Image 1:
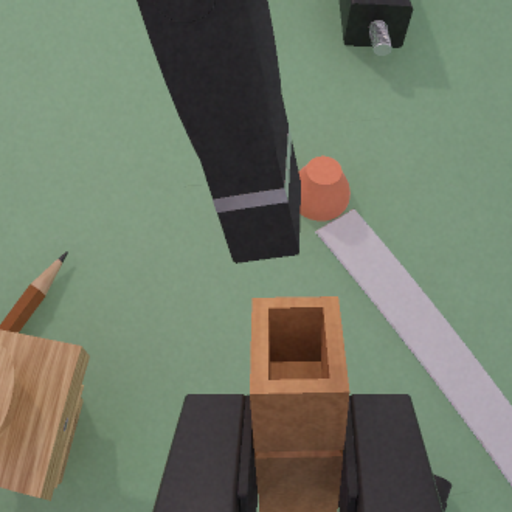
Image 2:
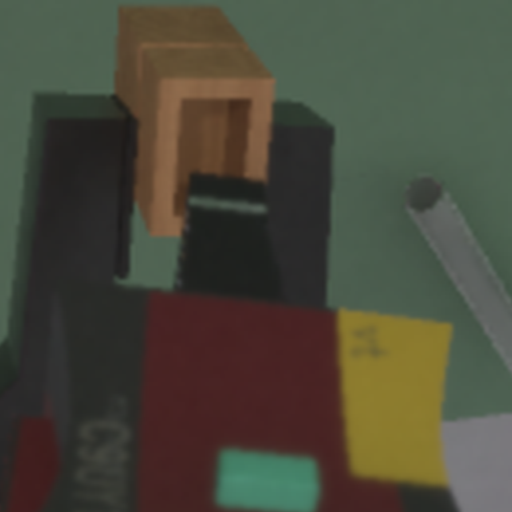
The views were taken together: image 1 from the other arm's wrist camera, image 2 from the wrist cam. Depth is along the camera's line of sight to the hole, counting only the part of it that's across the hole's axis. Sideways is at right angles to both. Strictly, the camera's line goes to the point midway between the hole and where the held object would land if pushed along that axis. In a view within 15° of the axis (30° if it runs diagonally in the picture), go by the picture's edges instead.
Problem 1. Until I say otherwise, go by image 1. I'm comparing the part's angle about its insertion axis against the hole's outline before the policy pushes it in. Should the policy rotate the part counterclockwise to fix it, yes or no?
Yes.

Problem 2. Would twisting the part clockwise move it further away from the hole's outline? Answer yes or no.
Yes

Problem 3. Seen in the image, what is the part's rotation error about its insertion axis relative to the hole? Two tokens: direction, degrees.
clockwise 3.2

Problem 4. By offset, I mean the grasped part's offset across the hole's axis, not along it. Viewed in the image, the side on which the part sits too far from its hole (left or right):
Left

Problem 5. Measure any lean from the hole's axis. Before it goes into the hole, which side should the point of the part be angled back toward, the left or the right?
It should be angled back toward the left.

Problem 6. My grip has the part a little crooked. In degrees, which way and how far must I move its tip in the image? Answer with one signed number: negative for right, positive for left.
10.4°

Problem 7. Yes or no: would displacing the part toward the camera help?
No

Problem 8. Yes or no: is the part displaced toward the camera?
Yes

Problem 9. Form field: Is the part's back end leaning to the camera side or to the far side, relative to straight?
The back end leans 2.8° to the camera side.

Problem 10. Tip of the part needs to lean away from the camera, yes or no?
No

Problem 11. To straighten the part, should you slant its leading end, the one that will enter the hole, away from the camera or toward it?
toward
